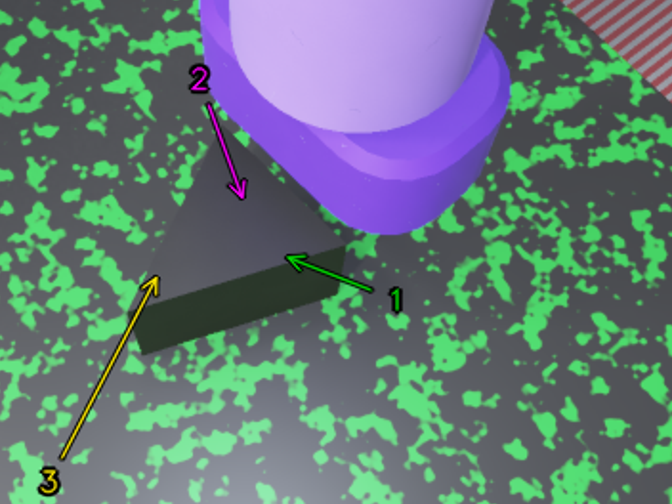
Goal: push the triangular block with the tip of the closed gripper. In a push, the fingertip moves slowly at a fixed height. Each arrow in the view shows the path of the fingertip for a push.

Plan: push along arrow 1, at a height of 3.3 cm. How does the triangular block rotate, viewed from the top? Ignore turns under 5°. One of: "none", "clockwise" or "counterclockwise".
counterclockwise
